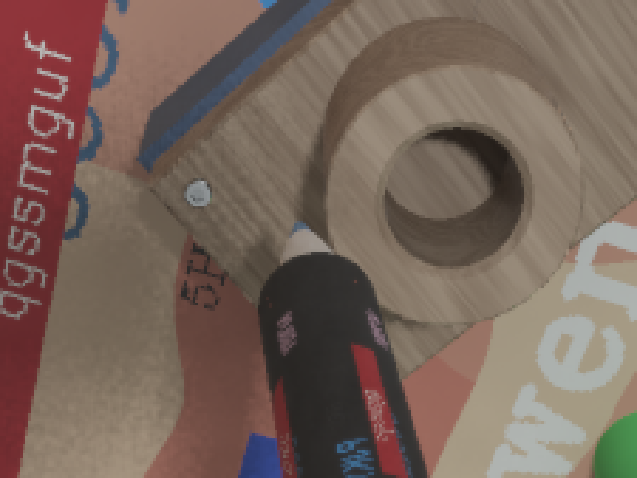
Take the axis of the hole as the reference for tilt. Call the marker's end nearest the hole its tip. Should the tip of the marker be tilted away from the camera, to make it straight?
Yes

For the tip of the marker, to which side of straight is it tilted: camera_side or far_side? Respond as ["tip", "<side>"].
["tip", "camera_side"]

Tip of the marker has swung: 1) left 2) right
1

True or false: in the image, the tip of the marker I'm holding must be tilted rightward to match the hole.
True

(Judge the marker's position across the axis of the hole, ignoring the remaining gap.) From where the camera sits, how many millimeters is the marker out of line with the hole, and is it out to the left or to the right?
20.5 mm, to the left

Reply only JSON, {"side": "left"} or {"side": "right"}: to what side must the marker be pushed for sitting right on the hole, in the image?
{"side": "right"}

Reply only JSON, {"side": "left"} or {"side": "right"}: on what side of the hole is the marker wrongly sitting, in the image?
{"side": "left"}
